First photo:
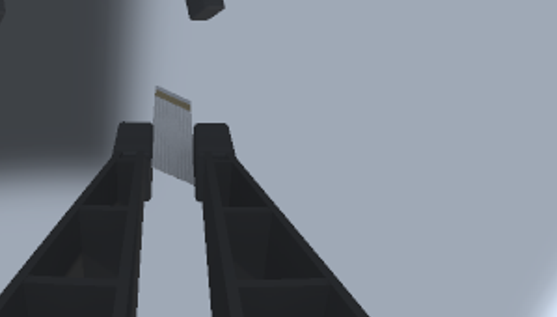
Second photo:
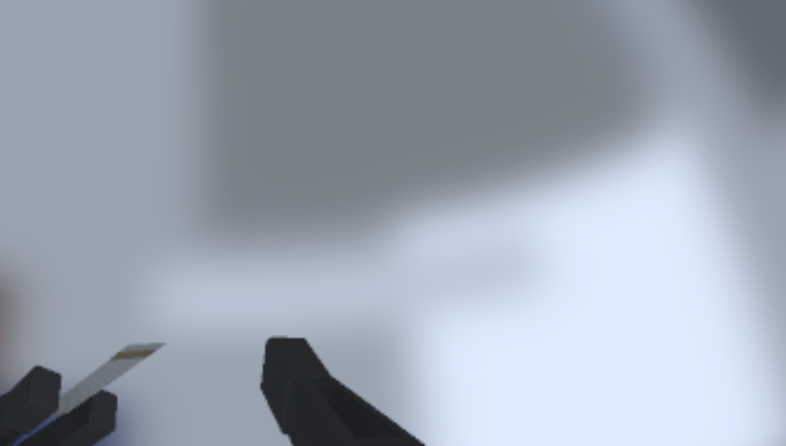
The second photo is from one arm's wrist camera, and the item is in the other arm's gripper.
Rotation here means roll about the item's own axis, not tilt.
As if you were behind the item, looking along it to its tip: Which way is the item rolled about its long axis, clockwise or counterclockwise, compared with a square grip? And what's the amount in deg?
25.6° clockwise
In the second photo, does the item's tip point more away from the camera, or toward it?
Toward
